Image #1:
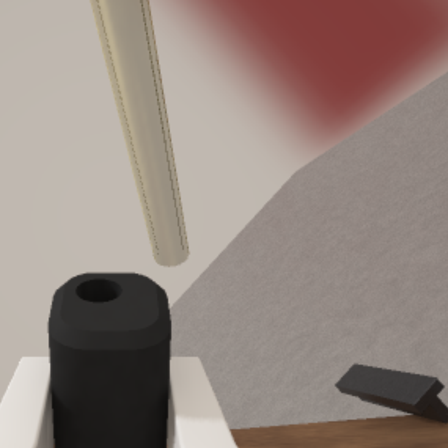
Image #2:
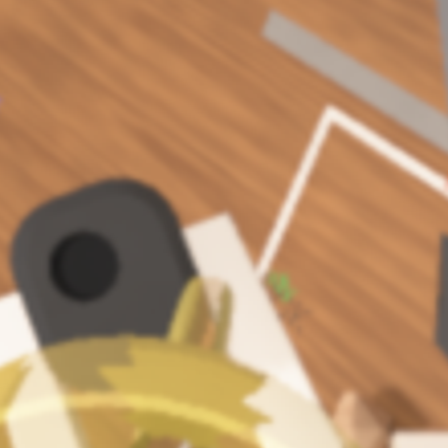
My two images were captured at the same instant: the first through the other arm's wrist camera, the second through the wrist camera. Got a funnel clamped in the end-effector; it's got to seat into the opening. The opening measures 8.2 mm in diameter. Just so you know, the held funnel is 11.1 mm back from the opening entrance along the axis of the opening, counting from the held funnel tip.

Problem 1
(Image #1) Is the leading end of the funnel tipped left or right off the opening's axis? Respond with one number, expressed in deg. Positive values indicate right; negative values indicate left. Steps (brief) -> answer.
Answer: Leading end at (171, 254)
30 mm back along its center line: (135, 77)
If it were straight, that would be at (179, 58)
The difference has a component of 44.9 px left
At about 7.57 px/mm, that's 44.9 / 7.57 = 5.9 mm
Its back end leans asin(5.9 / 30) = 11° that way, so its leading end points right
Final answer: 11
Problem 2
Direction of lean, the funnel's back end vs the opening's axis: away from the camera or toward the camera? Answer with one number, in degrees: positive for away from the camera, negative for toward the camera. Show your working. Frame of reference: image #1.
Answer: If it were straight, the funnel would be seen about 63° from end-on
It's seen about 50° from end-on
Its back end leans 63 - 50 = 13° toward the camera, so its leading end points away from the camera
Final answer: -13
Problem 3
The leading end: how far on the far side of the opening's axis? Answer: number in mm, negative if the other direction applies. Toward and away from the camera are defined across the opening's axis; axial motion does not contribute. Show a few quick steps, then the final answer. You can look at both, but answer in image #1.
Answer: Leading end at (171, 254), opening at (98, 290)
Gap along the axis ≈ 11.1 mm
Pushed straight in, it lands at (169, 315)
Its miss has a component of 24.5 px toward the camera
Scale that way ≈ 3.08 px/mm
Offset = 24.5 / 3.08 = 8.0 mm
Final answer: -8.0
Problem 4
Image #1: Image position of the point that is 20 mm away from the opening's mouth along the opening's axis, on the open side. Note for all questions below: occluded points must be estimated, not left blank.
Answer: (97, 182)
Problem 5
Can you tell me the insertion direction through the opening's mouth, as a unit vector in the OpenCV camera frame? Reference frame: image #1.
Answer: [0.00, 0.92, 0.39]
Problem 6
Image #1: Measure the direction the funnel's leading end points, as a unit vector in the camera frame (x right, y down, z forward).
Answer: [0.20, 0.79, 0.58]
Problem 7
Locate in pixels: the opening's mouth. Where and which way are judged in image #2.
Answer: (83, 266)
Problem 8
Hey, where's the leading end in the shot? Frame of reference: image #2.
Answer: (208, 300)
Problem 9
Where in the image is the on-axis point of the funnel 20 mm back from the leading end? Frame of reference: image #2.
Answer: (193, 365)
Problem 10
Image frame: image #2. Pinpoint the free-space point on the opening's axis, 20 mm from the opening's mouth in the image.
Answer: (76, 267)
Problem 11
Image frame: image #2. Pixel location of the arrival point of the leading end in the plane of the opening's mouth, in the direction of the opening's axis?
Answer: (205, 298)
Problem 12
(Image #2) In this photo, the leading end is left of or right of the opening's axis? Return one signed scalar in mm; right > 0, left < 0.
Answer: 13.8
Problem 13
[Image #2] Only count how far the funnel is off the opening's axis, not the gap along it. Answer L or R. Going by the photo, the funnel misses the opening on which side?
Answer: R
